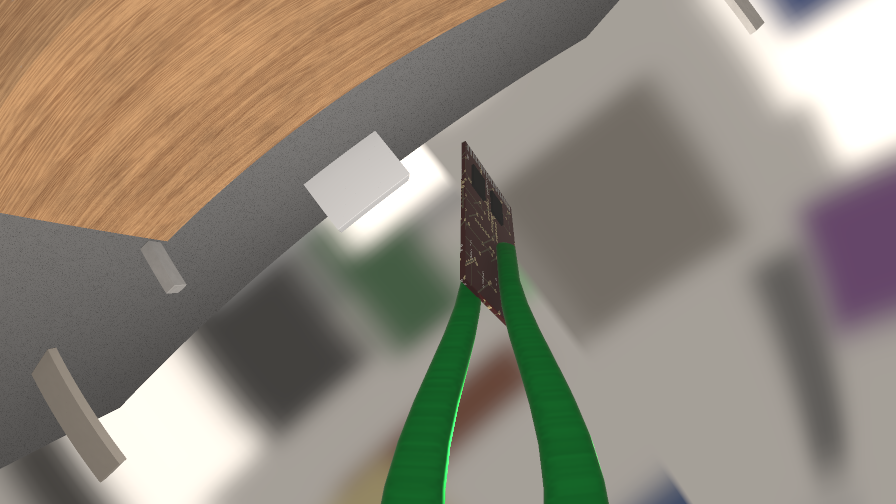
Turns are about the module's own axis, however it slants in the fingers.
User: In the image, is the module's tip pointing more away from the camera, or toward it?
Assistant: Away
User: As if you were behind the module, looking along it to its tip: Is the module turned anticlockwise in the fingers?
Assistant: Yes
